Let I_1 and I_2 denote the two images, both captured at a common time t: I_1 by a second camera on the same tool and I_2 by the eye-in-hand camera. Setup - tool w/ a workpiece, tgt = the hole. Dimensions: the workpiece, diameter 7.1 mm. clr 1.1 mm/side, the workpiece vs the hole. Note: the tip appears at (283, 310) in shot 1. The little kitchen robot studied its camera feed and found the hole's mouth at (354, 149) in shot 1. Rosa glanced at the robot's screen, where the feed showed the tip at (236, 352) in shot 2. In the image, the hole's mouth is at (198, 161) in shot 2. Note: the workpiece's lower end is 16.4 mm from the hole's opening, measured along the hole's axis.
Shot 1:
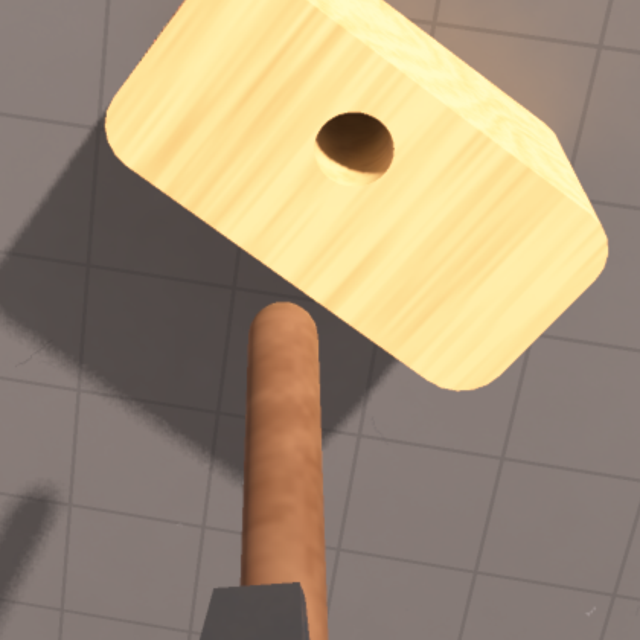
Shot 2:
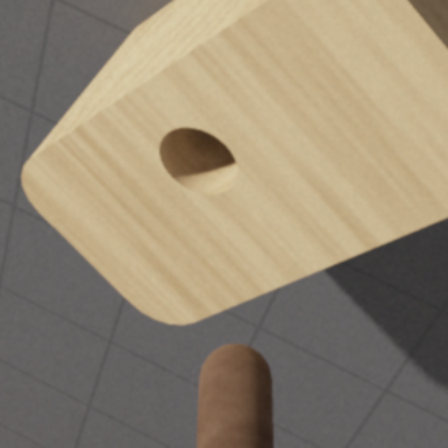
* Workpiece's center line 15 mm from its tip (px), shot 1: (283, 438)
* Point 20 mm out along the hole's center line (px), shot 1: (353, 225)
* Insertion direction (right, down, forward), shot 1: [0.09, -0.31, 0.95]
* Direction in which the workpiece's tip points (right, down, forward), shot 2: [0.02, -0.61, 0.79]
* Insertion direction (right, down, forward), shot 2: [0.36, -0.58, 0.73]
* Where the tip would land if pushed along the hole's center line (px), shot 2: (287, 243)
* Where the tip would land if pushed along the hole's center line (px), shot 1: (292, 239)

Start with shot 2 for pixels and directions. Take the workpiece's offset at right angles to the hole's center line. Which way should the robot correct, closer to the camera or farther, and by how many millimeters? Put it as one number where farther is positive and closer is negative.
-4.6 mm

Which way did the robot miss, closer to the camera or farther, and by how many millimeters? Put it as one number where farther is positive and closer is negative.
+4.6 mm

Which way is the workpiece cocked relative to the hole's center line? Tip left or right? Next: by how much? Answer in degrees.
18.6 deg left

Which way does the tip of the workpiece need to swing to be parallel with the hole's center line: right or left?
Right

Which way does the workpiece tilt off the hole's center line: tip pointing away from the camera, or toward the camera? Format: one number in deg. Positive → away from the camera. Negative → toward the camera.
+8.0

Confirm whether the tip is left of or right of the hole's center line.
Right

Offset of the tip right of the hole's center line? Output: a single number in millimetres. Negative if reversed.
+12.9
